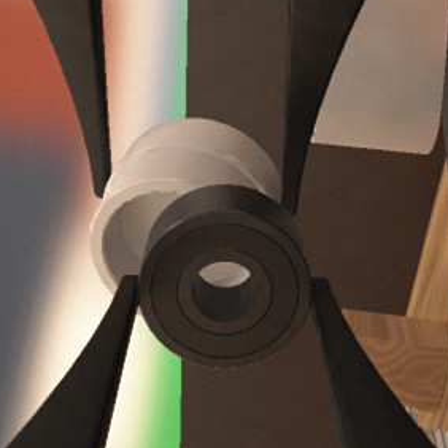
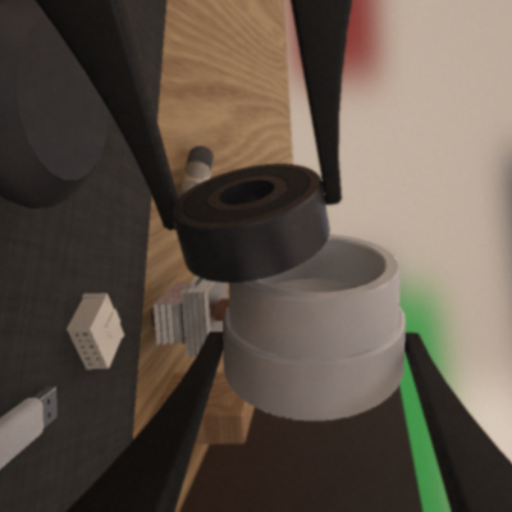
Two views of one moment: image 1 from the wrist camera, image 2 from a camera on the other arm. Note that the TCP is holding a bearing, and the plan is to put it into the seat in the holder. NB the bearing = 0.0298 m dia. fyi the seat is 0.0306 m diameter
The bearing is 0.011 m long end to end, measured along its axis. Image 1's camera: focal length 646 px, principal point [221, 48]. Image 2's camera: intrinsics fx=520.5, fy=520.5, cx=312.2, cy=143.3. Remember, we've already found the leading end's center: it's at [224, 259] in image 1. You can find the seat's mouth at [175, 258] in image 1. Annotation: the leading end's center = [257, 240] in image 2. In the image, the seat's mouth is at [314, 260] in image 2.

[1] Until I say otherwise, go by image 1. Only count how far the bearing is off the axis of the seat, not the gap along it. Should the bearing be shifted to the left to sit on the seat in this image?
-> Yes
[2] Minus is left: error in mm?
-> 9 mm
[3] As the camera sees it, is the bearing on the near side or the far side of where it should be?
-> the near side
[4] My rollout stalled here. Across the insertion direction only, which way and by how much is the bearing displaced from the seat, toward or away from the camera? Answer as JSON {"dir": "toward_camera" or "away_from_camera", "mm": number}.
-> {"dir": "toward_camera", "mm": 10}
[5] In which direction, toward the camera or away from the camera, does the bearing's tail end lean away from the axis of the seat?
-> Toward
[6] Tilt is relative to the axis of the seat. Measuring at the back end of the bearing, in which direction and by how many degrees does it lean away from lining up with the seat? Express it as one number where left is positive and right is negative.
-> -7°
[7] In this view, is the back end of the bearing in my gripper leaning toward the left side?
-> No
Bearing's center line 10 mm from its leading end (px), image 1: [224, 289]
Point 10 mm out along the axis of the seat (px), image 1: [162, 292]
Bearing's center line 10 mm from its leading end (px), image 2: [247, 195]
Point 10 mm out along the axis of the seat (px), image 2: [314, 216]
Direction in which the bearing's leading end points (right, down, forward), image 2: [0.17, 0.94, 0.31]
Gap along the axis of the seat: 7 mm
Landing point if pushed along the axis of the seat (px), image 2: [258, 273]
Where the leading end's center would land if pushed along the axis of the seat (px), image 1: [231, 236]
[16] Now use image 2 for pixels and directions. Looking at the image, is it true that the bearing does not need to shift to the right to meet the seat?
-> No
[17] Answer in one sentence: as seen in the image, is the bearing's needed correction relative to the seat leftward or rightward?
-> Its needed correction is rightward.
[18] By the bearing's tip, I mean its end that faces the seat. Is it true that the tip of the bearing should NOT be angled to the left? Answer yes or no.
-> no
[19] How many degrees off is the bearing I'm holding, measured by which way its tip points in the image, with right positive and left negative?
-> 10°
